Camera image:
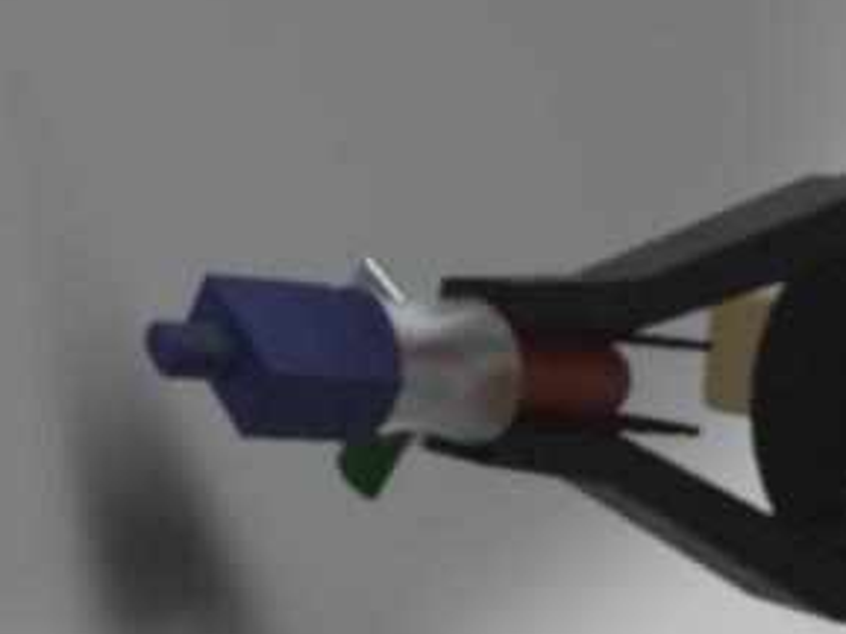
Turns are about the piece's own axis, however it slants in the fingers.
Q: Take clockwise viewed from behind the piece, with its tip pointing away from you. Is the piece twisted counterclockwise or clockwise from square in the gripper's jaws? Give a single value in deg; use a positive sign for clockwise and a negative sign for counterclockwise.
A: -31
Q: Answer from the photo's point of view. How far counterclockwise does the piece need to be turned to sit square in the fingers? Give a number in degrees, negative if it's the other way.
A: 31
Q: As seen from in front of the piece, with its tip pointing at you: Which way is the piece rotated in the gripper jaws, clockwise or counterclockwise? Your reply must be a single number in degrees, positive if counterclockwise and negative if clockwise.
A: -31
